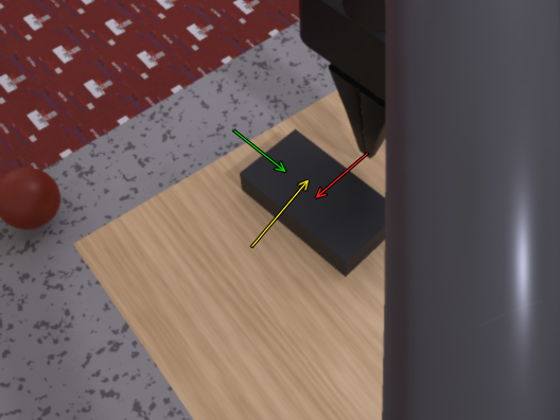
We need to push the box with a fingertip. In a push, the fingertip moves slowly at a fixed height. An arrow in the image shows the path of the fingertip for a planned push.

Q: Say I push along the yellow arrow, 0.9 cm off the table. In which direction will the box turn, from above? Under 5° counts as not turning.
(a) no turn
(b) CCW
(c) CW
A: c
